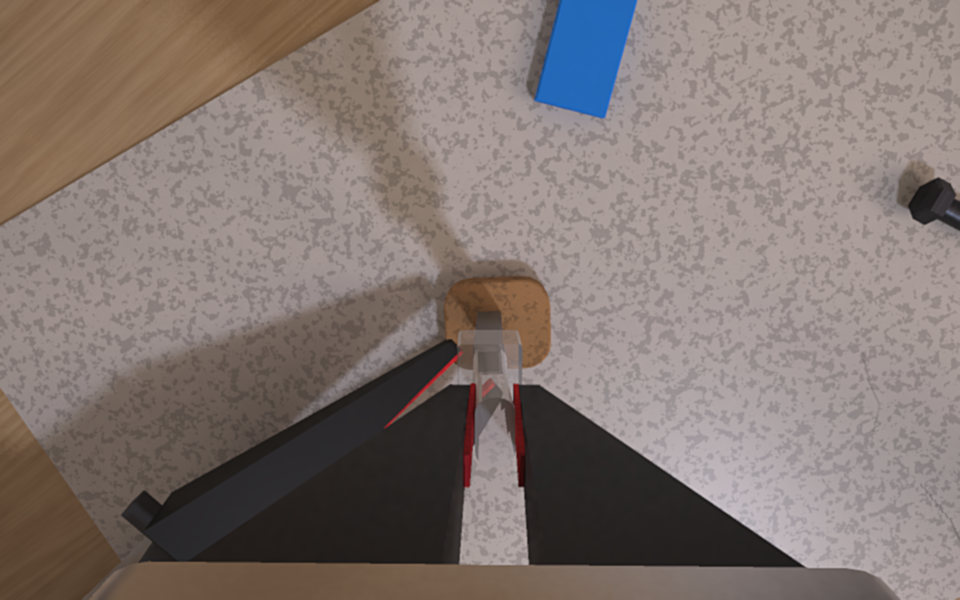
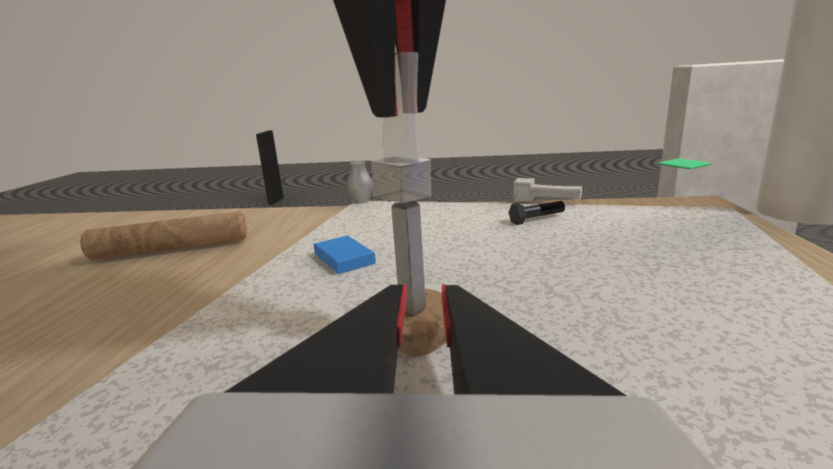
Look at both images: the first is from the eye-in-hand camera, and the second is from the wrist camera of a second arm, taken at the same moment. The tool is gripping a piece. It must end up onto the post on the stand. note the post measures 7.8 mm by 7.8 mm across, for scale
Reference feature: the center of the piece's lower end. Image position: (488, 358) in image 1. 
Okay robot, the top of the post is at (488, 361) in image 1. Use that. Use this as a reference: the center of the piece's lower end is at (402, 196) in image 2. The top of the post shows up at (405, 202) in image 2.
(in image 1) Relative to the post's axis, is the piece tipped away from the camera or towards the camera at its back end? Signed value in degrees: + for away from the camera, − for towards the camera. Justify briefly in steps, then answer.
Leading end at (488, 358)
30 mm back along its center line: (492, 400)
If it were straight, that would be at (487, 397)
The difference has a component of 3.0 px away from the camera
At about 4.36 px/mm, that's 3.0 / 4.36 = 0.7 mm
Its back end leans asin(0.7 / 30) = 1° that way, so its leading end points towards the camera
=> 1
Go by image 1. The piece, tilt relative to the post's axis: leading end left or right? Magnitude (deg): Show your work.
Leading end at (488, 358)
30 mm back along its center line: (492, 400)
If it were straight, that would be at (487, 397)
The difference has a component of 5.1 px right
At about 4.58 px/mm, that's 5.1 / 4.58 = 1.1 mm
Its back end leans asin(1.1 / 30) = 2° that way, so its leading end points left
=> left, 2 deg
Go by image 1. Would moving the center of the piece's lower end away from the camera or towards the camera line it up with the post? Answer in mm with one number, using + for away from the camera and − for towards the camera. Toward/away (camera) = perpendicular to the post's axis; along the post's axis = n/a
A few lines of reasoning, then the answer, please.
Image 1: leading end at (488, 358), post at (488, 361)
Image 2: leading end at (402, 196), post at (405, 202)
Let g be the gap along the axis, d the offset away from image 1's camera, and s the offset to the right in image 1
s ≈ -0.1 mm
In image 1 it looks -0.7 mm out along the axis: 0.28 g + 0.96 d = -0.7
In image 2 it looks 2.3 mm out along the axis: 0.96 g - 0.2 d + 0.18 s = 2.3
Solving: g = 2.1 mm, d = -1.4 mm
=> 1.4
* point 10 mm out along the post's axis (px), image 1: (488, 373)
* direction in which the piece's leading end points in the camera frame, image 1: [-0.02, -0.22, 0.97]
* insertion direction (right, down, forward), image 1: [0.02, -0.20, 0.98]
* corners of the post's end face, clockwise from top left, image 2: (393, 203), (404, 199), (417, 201), (405, 205)
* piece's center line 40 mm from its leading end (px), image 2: (398, 79)
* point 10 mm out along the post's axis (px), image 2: (403, 175)
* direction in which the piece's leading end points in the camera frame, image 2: [0.02, 0.94, 0.33]
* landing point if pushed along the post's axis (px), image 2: (402, 201)
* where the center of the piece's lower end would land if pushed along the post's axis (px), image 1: (488, 356)
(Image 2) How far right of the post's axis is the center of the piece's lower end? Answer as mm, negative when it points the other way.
-1.0
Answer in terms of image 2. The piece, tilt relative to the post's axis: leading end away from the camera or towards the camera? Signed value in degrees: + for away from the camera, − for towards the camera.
0
